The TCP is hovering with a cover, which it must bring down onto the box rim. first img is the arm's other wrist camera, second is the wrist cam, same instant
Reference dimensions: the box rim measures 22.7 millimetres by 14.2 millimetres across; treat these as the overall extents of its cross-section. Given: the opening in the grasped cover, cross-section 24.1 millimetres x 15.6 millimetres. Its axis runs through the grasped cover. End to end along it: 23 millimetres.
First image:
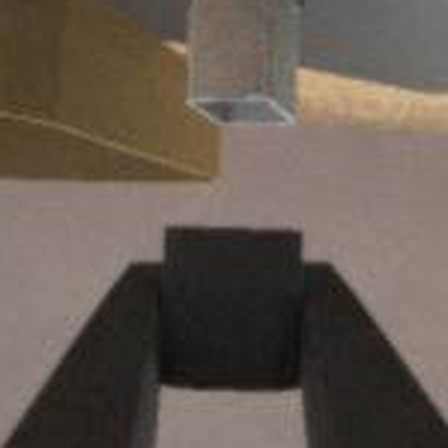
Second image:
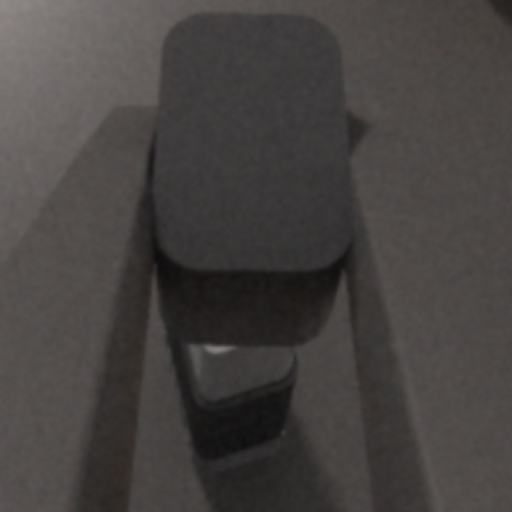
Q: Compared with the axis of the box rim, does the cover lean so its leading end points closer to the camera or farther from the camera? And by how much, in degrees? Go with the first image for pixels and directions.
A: 0°
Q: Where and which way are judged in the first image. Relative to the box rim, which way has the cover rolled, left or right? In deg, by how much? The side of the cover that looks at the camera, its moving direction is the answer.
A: right, 17°
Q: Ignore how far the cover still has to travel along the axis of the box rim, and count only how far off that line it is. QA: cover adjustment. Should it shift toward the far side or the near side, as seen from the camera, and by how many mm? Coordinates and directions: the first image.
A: Far side, 3.2 mm
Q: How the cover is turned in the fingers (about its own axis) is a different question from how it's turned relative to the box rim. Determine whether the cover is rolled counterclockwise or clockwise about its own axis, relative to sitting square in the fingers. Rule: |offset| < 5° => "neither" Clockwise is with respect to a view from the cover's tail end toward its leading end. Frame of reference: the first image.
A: neither
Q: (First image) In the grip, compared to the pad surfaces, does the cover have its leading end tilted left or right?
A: right
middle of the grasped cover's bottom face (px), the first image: [233, 232]
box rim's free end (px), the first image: [243, 113]
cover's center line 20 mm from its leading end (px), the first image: [229, 356]
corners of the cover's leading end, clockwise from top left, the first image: [161, 224], [307, 228], [290, 237], [174, 233]
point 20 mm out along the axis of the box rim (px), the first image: [239, 232]
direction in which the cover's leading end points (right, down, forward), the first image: [0.03, -0.95, 0.30]
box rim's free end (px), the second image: [232, 256]
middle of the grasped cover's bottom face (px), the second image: [244, 219]
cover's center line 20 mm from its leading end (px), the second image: [251, 144]
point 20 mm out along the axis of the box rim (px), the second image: [236, 194]
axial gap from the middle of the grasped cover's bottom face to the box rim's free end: 20.1 mm
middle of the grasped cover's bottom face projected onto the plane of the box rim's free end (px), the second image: [239, 279]
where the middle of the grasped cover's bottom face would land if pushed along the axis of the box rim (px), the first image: [237, 109]
